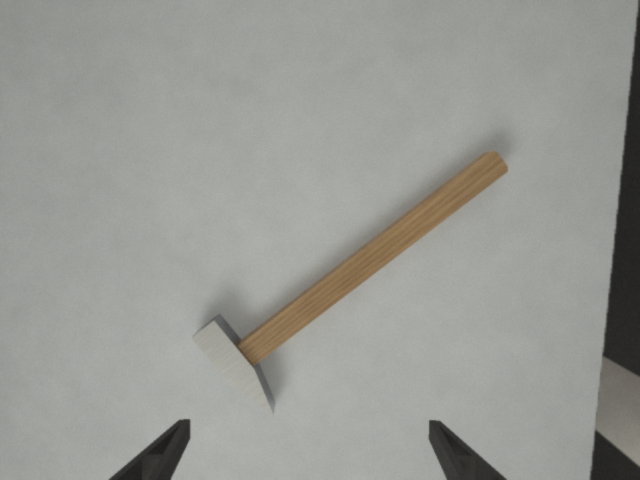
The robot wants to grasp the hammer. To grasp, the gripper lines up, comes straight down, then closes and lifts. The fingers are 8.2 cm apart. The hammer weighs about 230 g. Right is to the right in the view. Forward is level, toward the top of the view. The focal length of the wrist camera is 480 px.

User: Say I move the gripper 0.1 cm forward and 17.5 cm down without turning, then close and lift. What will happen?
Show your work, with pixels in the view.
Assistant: Open fingertips: (252, 304) and (368, 305)
Their height above the table: 1.0 cm
Way in: clear.
The fingers overlap it by 0.5 cm from their tips.
Width at the pads: 3.7 cm
Once gripped, the pads press on it about 25° from head-on.
Weight: about 230 g
Center of mass: (255, 343), 4.8 cm horizontally from the middle of where it's gripped
That's more twist than the pads can resist.
Answer: It swings in the fingers, since they grip too far from its center of mass.

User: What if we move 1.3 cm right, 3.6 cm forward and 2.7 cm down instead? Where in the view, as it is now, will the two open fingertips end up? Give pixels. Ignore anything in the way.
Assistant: (239, 307) and (447, 308)

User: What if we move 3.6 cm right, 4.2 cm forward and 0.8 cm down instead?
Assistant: (295, 302) and (527, 304)

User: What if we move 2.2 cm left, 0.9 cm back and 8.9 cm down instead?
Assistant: (192, 362) and (347, 363)

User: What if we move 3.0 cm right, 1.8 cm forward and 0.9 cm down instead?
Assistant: (279, 366) and (506, 368)

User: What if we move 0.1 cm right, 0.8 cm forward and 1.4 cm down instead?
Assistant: (200, 390) and (422, 391)

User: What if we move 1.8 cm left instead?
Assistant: (137, 429) and (376, 430)

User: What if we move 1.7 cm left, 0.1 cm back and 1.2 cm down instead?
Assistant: (153, 414) and (376, 415)
